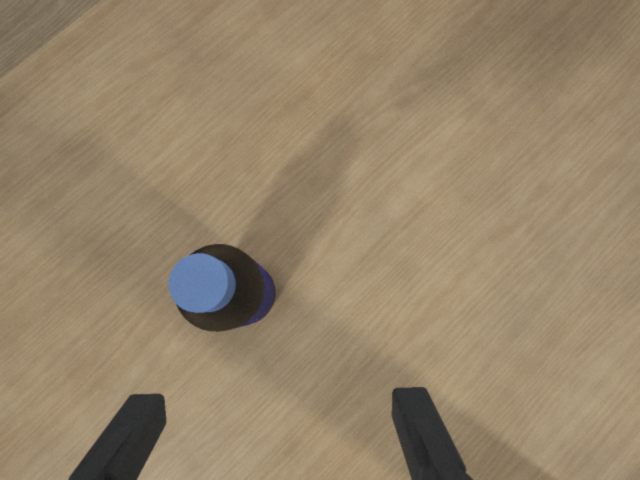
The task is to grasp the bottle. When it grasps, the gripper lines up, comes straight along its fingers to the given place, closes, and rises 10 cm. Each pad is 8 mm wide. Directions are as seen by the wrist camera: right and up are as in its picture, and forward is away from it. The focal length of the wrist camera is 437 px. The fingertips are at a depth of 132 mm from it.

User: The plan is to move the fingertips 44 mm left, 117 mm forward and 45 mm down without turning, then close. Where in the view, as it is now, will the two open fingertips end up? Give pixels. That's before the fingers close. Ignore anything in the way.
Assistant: (160, 408) and (280, 405)

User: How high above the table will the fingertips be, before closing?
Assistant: 94 mm

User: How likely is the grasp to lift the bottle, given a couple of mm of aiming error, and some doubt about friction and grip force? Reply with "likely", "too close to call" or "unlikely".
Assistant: unlikely
